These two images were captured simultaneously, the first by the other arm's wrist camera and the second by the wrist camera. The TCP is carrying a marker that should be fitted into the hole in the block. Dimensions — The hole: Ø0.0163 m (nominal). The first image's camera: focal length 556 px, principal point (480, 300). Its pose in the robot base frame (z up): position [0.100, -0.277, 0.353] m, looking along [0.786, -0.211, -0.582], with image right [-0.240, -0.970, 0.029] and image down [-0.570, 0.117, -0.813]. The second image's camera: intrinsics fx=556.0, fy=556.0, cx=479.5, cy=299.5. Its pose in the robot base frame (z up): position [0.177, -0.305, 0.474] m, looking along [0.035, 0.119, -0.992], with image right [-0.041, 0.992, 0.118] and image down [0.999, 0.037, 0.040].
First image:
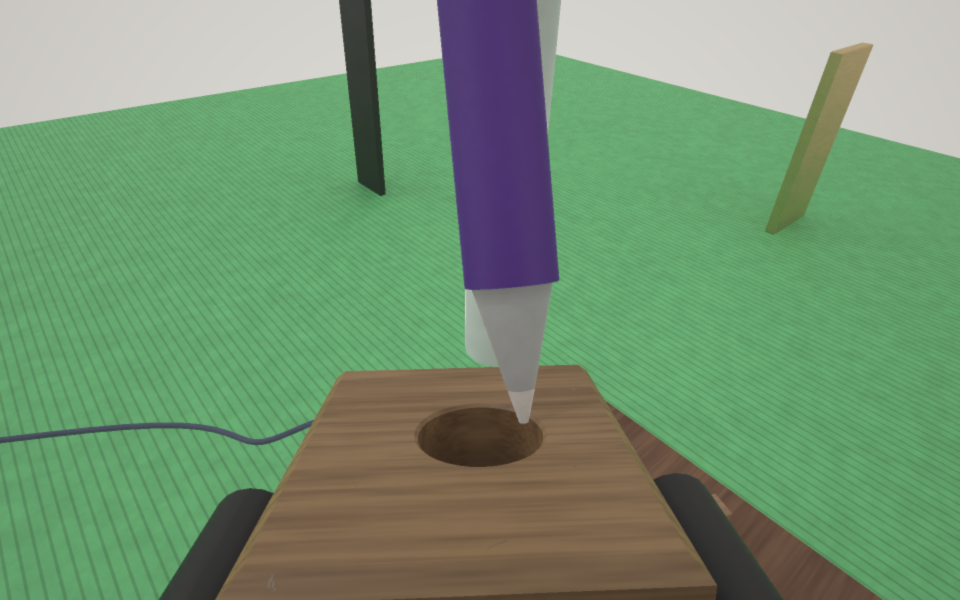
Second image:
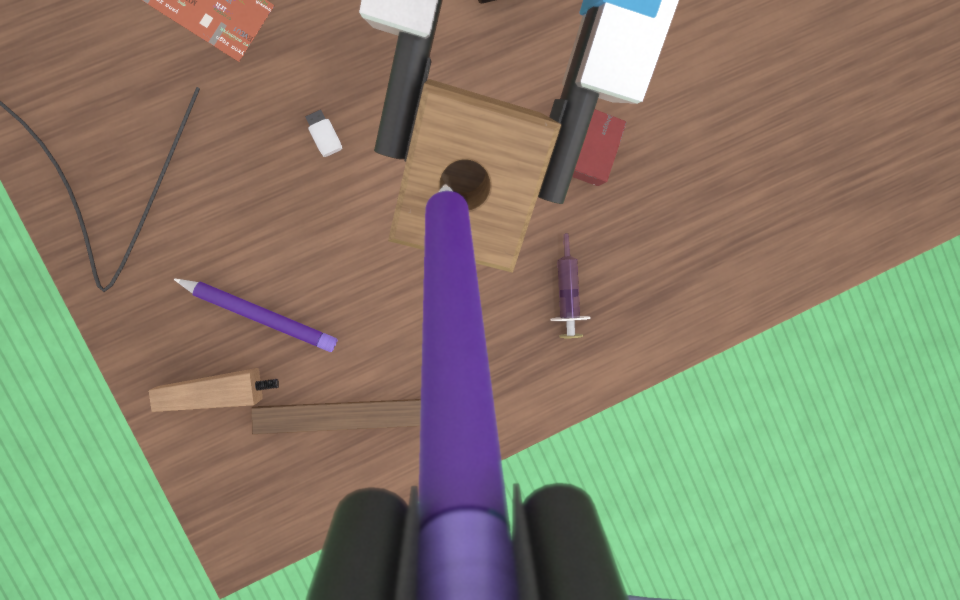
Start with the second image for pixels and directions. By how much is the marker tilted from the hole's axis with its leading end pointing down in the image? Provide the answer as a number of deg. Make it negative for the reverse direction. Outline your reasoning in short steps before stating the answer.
Leading end at (445, 186)
50 mm back along its center line: (449, 265)
If it were straight, that would be at (443, 230)
The difference has a component of 35.6 px down in the image
At about 4.01 px/mm, that's 35.6 / 4.01 = 8.9 mm
Its back end leans asin(8.9 / 50) = 10° that way, so its leading end points up in the image
Final answer: -10
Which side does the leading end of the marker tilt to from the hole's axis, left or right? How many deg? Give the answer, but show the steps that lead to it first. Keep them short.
Leading end at (445, 186)
50 mm back along its center line: (449, 265)
If it were straight, that would be at (443, 230)
The difference has a component of 5.1 px right
At about 4.2 px/mm, that's 5.1 / 4.2 = 1.2 mm
Its back end leans asin(1.2 / 50) = 1° that way, so its leading end points left
Final answer: left, 1°
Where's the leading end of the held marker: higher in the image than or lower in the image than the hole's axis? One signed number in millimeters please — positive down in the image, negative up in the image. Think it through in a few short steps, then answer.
Leading end at (445, 186), hole at (465, 185)
Gap along the axis ≈ 0.3 mm
Pushed straight in, it lands at (445, 186)
Its miss has a component of 0.2 px down in the image
Scale that way ≈ 3.15 px/mm
Offset = 0.2 / 3.15 = 0.1 mm
Final answer: 0.1
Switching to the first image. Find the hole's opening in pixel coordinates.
(480, 431)
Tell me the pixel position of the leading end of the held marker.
(523, 422)
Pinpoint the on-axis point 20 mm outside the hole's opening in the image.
(478, 281)
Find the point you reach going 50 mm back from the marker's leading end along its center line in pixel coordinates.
(489, 36)
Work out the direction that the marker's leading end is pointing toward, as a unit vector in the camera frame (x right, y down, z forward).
[0.09, 0.99, 0.09]
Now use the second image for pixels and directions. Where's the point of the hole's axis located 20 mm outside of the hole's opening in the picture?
(466, 200)
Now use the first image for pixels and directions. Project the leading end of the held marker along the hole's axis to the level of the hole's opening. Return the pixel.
(523, 423)
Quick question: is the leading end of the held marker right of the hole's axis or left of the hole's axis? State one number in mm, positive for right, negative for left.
5.8
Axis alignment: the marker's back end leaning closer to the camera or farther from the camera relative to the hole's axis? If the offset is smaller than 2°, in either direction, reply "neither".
farther
